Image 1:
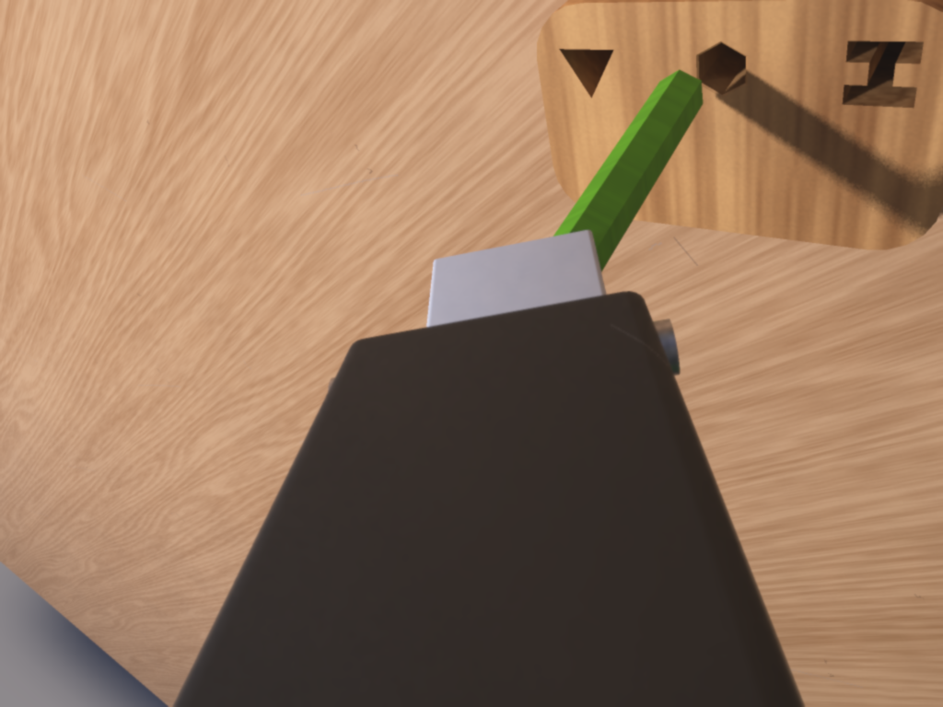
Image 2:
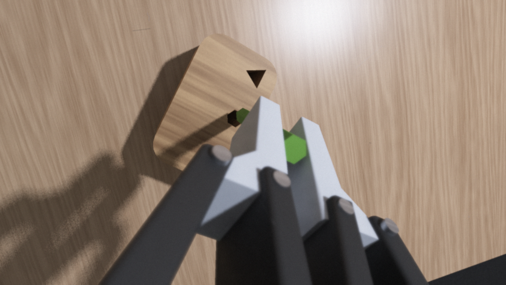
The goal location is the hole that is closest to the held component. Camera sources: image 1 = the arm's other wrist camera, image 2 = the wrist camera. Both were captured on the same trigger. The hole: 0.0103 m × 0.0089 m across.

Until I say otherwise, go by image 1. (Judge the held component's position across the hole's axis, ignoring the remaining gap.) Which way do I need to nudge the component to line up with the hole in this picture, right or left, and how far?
Right, 3.6 mm
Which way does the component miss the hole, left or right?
left
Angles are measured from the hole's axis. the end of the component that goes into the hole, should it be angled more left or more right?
right
